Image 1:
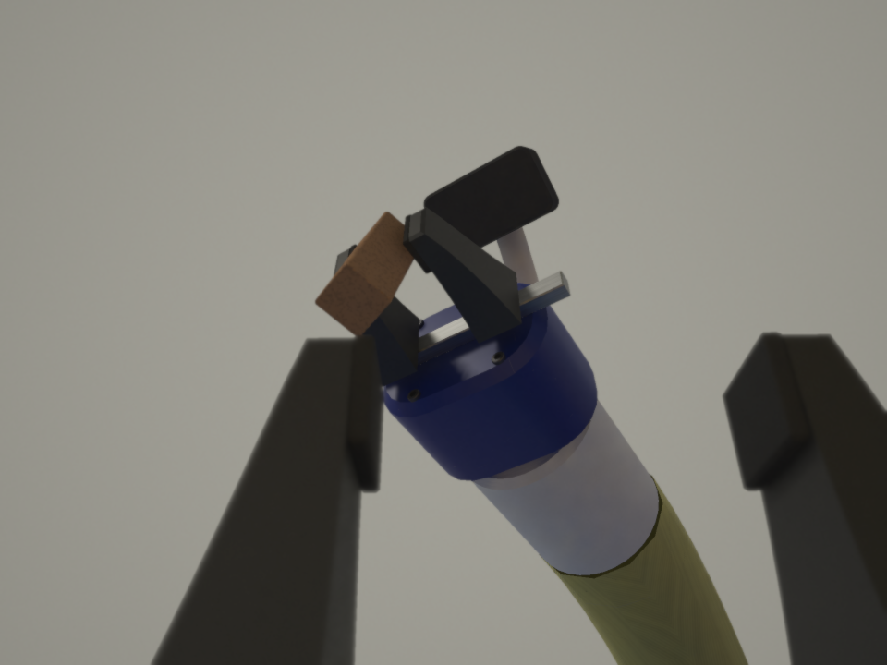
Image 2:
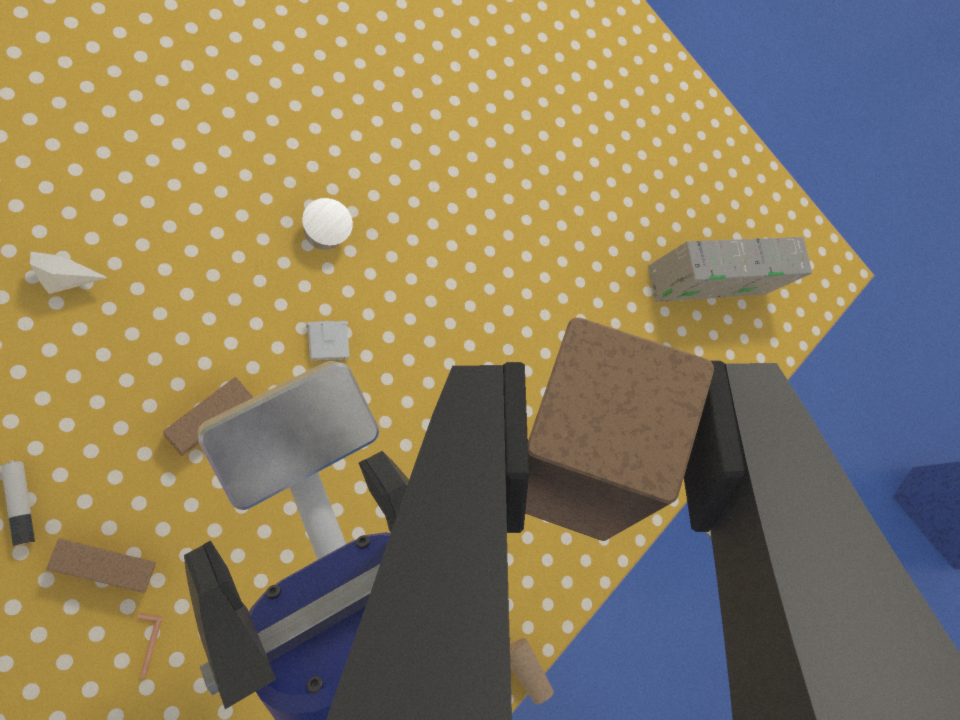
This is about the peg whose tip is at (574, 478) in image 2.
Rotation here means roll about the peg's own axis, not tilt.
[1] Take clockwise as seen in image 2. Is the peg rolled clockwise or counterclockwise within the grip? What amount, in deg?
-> Clockwise, 20°
